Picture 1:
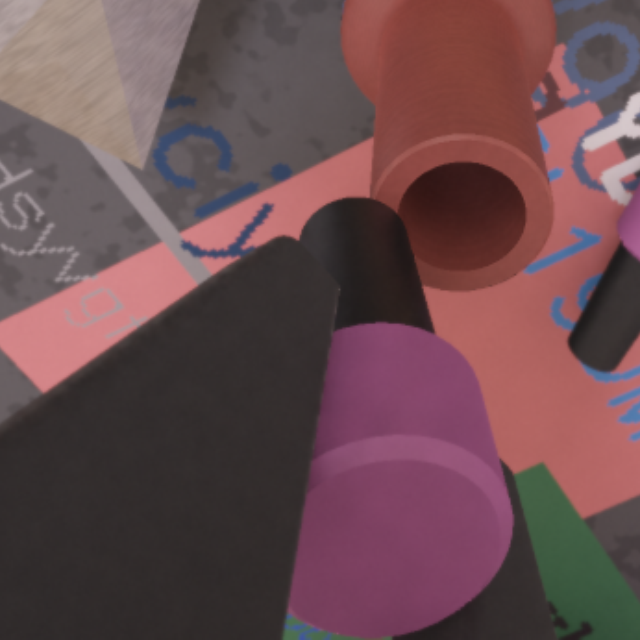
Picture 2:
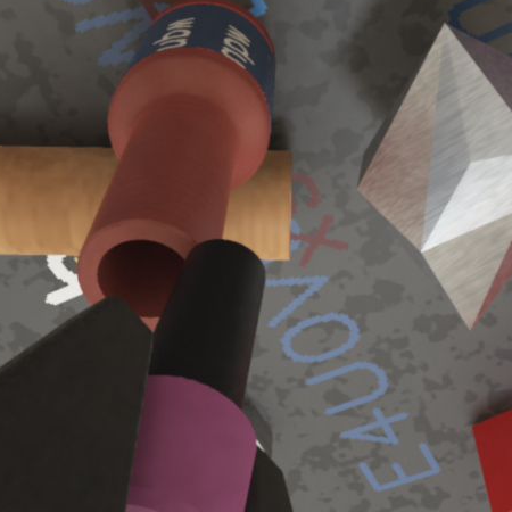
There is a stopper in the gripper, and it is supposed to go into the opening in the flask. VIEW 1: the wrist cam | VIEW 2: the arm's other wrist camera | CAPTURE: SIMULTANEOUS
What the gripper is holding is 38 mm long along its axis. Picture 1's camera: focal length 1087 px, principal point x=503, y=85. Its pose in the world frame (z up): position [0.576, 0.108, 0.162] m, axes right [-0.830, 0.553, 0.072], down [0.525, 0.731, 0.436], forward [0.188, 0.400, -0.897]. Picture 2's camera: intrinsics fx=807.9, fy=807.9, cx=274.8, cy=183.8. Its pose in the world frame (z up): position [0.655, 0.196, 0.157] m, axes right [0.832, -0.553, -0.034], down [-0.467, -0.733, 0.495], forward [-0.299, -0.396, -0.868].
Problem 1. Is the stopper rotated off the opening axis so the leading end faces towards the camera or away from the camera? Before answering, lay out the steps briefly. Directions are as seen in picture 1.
Leading end at x=353, y=245
30 mm back along its center line: x=378, y=464
If it were straight, that would be at x=331, y=492
The difference has a component of 23.7 px towards the camera
At about 10.79 px/mm, that's 23.7 / 10.79 = 2.2 mm
Its back end leans asin(2.2 / 30) = 4° that way, so its leading end points away from the camera
Answer: away

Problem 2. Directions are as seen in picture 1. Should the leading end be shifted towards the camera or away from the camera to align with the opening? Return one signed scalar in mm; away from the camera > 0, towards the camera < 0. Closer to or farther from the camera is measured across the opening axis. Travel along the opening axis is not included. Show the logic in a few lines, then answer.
Picture 1: leading end at x=353, y=245, opening at x=462, y=217
Picture 2: leading end at x=225, y=272, opening at x=145, y=279
Let g be the gap along the axis, d the offset away from picture 1's camera, and s the offset to the right in picture 1
s ≈ -10.1 mm
In picture 1 it looks 1.8 mm out along the axis: 0.54 g + 0.84 d + 0.08 s = 1.8
In picture 2 it looks -3.5 mm out along the axis: 0.61 g - 0.76 d + 0.2 s = -3.5
Solving: g = 0.8 mm, d = 2.6 mm
Answer: -2.6

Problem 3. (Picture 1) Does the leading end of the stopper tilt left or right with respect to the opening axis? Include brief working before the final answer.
Leading end at x=353, y=245
30 mm back along its center line: x=378, y=464
If it were straight, that would be at x=331, y=492
The difference has a component of 47.1 px right
At about 14.64 px/mm, that's 47.1 / 14.64 = 3.2 mm
Its back end leans asin(3.2 / 30) = 6° that way, so its leading end points left
Answer: left

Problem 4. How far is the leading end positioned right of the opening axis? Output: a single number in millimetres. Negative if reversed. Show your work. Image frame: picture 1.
Leading end at x=353, y=245, opening at x=462, y=217
Gap along the axis ≈ 0.8 mm
Pushed straight in, it lands at x=354, y=240
Its miss has a component of 107.7 px left
Scale that way ≈ 10.63 px/mm
Offset = 107.7 / 10.63 = 10.1 mm
Answer: -10.1
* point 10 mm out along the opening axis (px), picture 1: x=466, y=281
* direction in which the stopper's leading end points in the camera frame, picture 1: [-0.18, -0.37, 0.91]
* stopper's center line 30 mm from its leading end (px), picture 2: x=162, y=477
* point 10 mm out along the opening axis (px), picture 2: x=130, y=331
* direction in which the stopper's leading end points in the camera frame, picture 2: [0.14, -0.55, 0.82]
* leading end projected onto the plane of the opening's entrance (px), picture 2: x=225, y=268

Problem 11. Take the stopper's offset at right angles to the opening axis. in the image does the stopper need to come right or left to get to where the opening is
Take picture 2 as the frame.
left

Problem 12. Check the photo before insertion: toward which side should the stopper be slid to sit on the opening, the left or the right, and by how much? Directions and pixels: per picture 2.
The left, 9.5 mm
